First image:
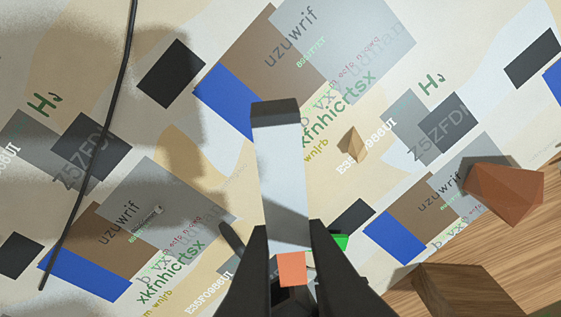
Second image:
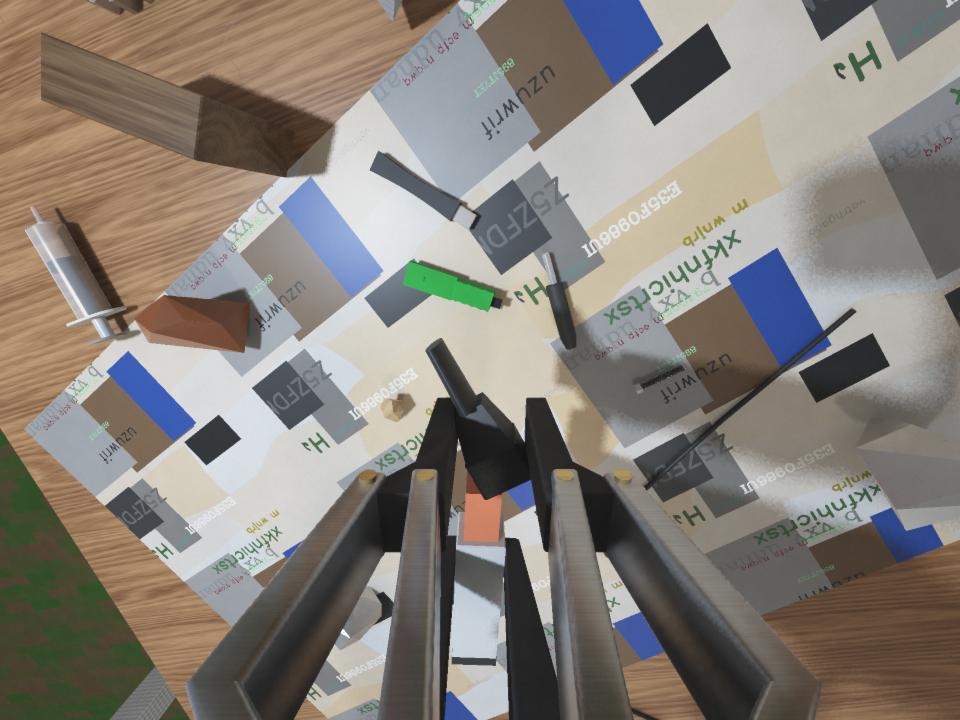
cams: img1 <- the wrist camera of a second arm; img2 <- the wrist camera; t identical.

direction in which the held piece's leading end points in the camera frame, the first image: [-0.59, -0.65, -0.48]
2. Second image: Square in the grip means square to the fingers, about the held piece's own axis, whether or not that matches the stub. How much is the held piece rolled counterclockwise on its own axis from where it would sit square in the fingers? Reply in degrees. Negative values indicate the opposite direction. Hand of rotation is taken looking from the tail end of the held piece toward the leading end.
-2
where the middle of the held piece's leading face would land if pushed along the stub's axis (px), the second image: (507, 489)
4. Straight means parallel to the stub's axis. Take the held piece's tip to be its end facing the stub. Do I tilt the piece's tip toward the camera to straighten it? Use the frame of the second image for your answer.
No.
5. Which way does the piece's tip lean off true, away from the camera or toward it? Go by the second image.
Toward
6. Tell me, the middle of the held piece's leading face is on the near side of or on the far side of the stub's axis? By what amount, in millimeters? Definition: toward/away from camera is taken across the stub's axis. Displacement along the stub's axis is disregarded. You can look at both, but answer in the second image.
2.8 mm to the near side
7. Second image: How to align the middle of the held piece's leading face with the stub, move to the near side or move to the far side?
far side
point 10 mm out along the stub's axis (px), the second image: (485, 461)
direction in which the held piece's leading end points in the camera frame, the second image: [0.47, 0.86, 0.18]
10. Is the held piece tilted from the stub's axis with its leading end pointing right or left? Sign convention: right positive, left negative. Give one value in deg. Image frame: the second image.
+32
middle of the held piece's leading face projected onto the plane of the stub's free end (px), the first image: (275, 282)
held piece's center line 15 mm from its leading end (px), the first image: (293, 305)
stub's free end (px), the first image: (293, 276)
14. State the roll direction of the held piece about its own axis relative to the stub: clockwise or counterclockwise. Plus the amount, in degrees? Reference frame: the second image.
0°
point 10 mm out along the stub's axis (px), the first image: (294, 290)
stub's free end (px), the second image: (483, 482)
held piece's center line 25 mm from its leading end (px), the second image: (477, 421)
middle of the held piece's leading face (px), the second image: (508, 475)
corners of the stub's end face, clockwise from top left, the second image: (467, 471), (500, 472), (502, 495), (465, 493)
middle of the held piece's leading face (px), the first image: (277, 292)
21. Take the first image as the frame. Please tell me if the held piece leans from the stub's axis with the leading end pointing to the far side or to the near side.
near side
